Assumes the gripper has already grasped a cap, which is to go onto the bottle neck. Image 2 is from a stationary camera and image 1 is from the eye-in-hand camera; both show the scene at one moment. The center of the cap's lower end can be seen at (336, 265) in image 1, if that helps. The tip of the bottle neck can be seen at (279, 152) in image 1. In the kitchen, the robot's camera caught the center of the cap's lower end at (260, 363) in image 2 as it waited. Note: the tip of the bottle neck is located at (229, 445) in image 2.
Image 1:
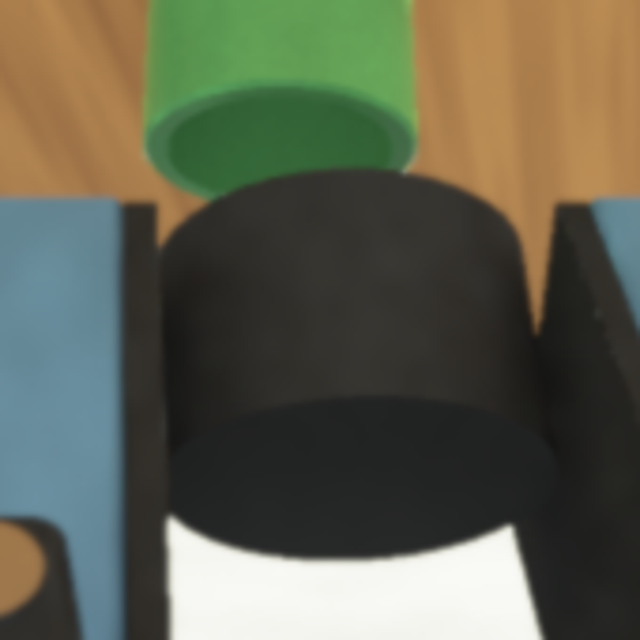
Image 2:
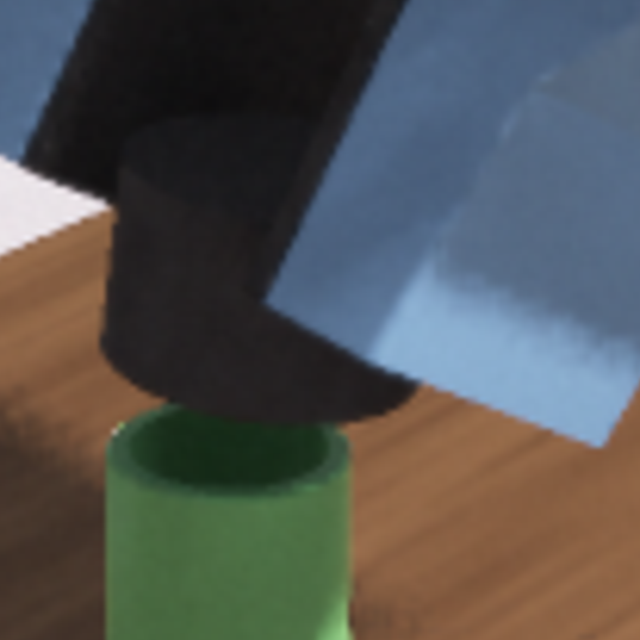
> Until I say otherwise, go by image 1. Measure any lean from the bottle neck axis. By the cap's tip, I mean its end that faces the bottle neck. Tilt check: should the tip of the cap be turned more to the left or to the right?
right

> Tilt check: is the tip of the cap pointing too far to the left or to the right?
left

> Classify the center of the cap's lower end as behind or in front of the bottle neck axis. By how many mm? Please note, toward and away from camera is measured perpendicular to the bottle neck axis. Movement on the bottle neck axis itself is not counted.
0.4 mm behind

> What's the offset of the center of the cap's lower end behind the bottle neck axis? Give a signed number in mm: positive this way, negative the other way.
0.4

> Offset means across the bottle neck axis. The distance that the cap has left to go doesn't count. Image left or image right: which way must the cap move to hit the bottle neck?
Image left

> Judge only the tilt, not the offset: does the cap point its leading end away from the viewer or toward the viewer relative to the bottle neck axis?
away

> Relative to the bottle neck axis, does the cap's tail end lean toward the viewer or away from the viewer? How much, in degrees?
6° toward
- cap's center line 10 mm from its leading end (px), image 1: (352, 447)
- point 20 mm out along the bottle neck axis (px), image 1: (279, 527)
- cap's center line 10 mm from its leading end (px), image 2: (281, 202)
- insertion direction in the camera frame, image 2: [-0.02, 0.90, 0.43]
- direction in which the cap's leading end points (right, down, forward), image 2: [-0.13, 0.91, 0.40]
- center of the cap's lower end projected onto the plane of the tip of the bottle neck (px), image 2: (259, 462)
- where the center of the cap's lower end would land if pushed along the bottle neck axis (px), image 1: (334, 155)

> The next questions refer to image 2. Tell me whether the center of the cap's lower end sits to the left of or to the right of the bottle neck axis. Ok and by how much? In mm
1.8 mm right
